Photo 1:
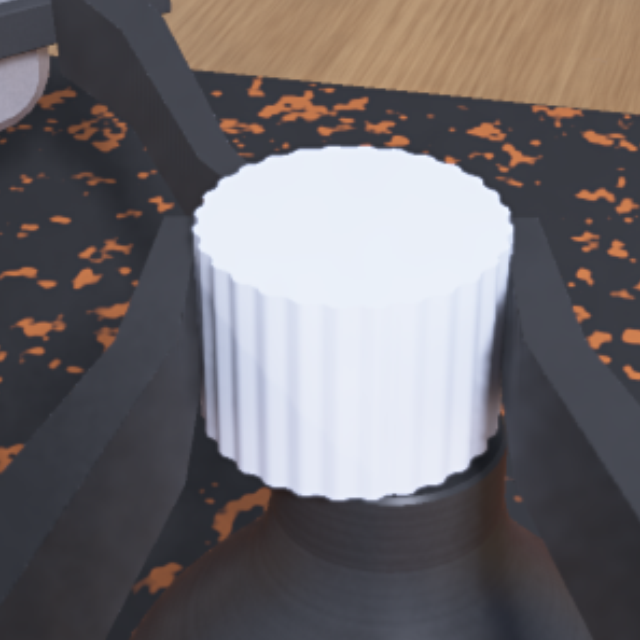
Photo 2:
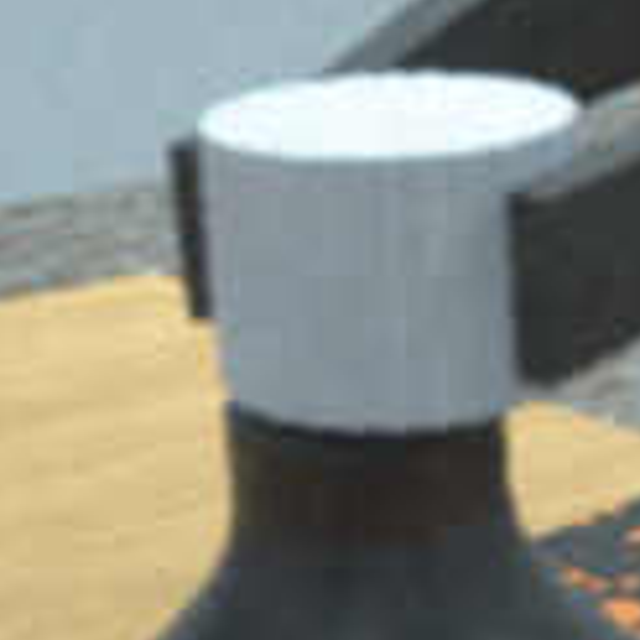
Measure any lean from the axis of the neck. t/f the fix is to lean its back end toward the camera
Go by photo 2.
true
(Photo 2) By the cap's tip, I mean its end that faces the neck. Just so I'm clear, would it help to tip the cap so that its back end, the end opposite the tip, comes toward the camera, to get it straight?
Yes
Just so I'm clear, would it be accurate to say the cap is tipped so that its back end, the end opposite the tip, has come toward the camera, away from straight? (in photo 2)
No
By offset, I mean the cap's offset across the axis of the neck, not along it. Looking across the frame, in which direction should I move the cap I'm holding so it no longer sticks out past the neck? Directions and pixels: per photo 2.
To the left.
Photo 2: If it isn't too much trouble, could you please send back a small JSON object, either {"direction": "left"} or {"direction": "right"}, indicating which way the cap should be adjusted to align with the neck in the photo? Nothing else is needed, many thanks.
{"direction": "left"}
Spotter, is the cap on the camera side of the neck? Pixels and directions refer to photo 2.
Yes
